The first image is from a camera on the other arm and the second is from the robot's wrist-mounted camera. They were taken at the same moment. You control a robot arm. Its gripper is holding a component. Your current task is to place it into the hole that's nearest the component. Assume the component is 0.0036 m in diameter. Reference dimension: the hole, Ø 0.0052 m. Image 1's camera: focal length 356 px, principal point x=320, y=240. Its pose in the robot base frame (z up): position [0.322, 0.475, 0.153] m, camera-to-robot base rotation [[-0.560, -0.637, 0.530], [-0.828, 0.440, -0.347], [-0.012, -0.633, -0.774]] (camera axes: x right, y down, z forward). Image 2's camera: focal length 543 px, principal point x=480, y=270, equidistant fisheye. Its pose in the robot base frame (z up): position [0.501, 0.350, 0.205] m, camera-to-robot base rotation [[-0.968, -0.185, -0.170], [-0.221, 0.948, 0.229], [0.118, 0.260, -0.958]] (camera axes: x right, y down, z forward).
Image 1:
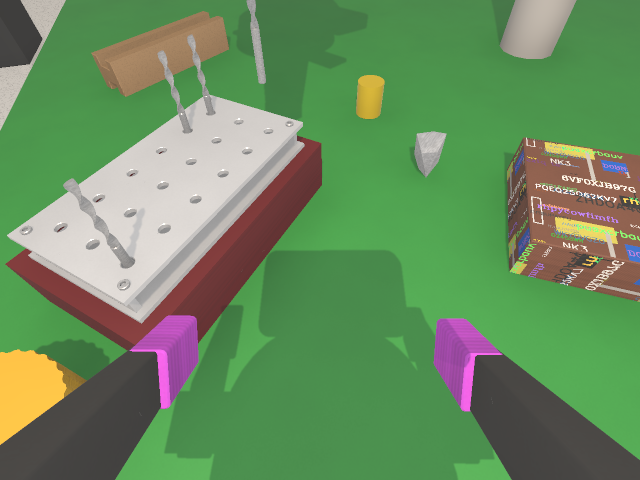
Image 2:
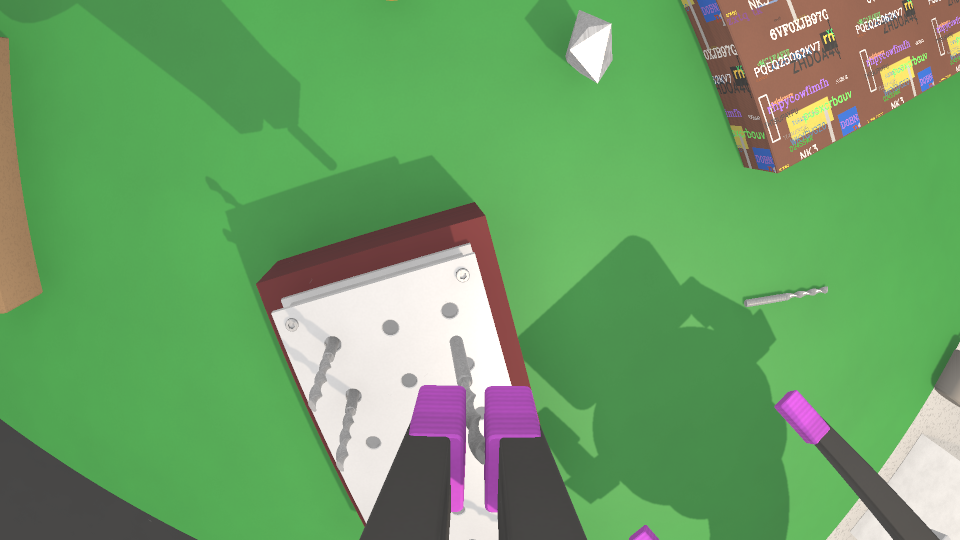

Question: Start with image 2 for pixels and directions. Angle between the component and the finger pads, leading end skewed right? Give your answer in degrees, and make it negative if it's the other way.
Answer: -7
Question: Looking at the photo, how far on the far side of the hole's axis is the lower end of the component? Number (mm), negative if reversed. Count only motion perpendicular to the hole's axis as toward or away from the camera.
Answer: -0.6
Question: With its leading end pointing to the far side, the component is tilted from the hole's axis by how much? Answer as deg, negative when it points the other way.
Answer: 0
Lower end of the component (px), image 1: x=262, y=82
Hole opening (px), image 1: x=268, y=130
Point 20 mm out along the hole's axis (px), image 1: x=263, y=96
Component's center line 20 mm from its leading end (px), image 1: x=256, y=38
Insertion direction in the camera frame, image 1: [0.01, 0.63, 0.77]
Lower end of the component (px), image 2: x=456, y=341
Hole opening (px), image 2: x=449, y=310
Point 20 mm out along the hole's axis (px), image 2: x=454, y=334
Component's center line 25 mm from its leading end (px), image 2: x=465, y=382
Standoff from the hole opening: 26.8 mm
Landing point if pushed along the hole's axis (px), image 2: x=449, y=309
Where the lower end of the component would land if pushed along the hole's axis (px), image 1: x=269, y=130
